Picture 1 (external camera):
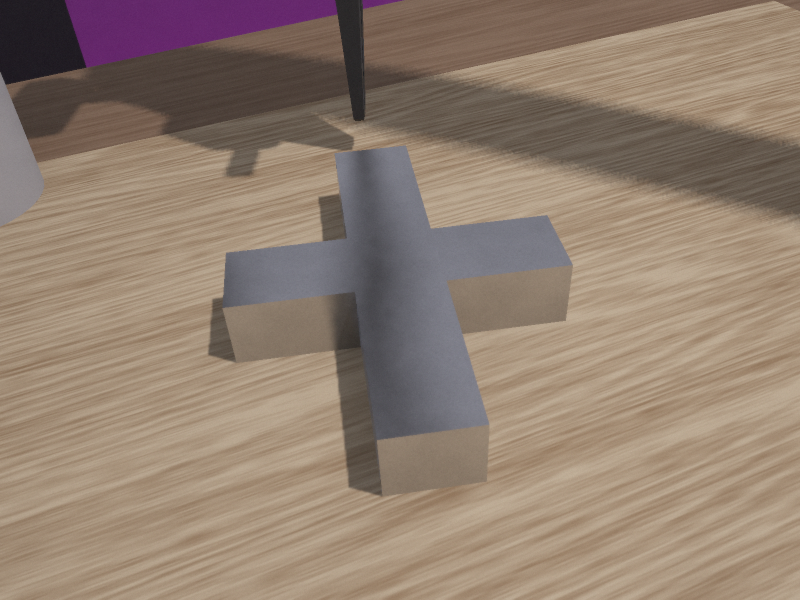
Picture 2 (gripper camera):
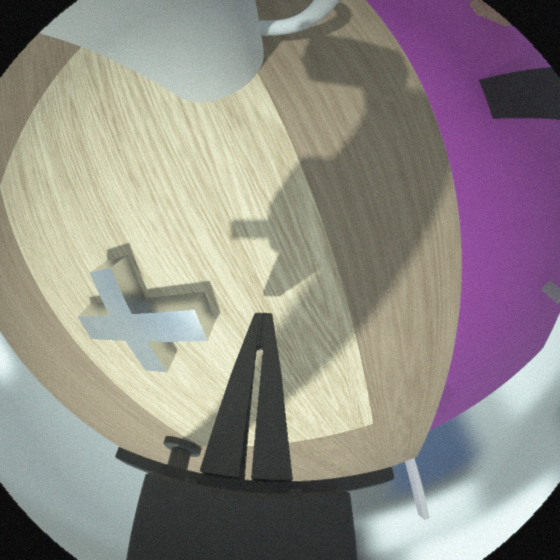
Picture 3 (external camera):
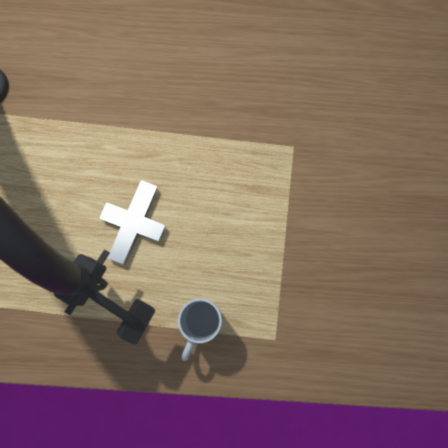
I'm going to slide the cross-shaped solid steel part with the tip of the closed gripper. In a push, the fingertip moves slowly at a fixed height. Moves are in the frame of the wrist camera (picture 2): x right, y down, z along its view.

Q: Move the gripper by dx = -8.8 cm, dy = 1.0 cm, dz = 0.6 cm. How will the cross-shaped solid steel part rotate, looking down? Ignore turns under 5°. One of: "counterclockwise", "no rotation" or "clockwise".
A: no rotation

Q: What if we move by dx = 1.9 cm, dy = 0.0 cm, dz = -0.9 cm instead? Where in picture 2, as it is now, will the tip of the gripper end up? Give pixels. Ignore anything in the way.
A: (291, 317)

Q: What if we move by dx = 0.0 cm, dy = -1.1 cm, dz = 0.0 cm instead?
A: (263, 299)

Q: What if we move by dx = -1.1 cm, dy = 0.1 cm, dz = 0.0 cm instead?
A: (248, 316)
